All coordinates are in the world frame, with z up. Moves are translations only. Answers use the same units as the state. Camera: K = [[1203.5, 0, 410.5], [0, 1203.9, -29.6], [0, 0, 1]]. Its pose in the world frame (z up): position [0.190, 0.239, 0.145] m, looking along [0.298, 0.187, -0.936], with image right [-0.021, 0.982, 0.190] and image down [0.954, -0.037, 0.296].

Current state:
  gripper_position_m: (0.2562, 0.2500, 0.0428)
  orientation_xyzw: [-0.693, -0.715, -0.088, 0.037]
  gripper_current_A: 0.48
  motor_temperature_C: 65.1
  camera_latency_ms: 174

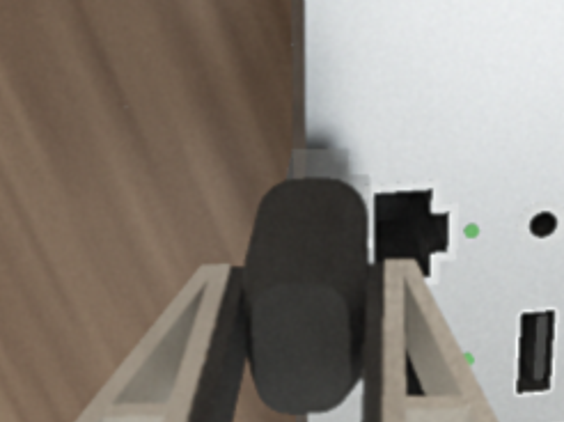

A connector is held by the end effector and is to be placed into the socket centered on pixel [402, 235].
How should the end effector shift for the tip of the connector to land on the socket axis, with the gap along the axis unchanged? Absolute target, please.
(0.2640, 0.2600, 0.0428)

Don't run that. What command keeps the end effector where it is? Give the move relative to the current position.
(0.0000, 0.0000, 0.0000)
